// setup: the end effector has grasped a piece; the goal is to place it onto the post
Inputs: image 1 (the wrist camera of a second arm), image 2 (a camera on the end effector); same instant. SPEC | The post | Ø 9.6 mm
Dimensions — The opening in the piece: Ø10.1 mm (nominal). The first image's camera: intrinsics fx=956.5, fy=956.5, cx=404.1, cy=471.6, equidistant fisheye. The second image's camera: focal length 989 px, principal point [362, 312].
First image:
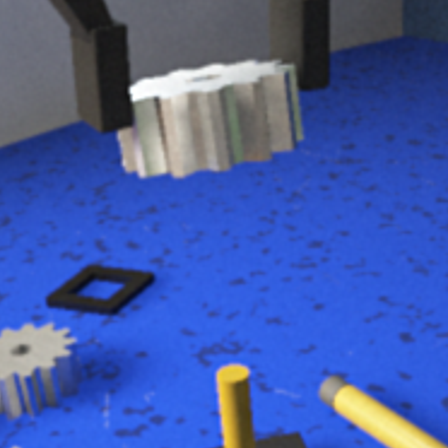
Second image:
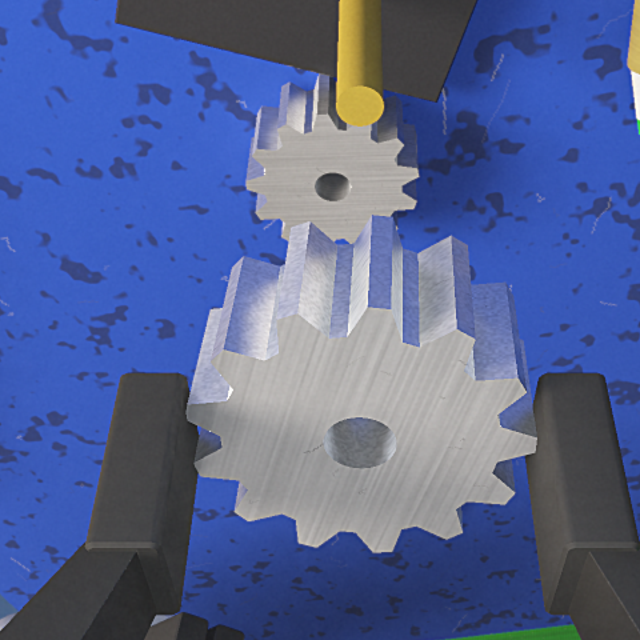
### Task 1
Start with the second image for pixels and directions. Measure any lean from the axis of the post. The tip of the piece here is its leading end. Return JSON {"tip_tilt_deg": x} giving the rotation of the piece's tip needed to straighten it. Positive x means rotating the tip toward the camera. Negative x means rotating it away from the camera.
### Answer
{"tip_tilt_deg": 7}
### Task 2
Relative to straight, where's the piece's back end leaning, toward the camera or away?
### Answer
It's leaning toward the camera.
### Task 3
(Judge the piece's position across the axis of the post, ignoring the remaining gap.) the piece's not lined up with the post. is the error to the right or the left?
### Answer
to the right
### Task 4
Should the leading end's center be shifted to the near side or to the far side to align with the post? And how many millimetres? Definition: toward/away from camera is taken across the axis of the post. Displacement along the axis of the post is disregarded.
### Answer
2.3 mm to the far side
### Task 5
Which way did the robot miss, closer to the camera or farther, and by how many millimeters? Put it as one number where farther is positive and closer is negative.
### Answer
-2.3 mm
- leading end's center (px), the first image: [213, 151]
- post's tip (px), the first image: [232, 373]
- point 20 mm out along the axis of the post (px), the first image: [227, 313]
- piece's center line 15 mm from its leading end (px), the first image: [205, 97]
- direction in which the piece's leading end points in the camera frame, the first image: [0.08, 0.84, 0.54]
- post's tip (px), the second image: [360, 106]
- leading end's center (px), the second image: [364, 346]
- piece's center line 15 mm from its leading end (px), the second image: [361, 416]
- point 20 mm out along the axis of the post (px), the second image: [359, 167]
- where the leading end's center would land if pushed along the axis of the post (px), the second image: [364, 96]
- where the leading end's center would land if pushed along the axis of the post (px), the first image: [231, 368]
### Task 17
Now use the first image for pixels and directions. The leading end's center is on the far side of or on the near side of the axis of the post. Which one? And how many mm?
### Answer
2.5 mm to the far side
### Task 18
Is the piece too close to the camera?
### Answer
No.
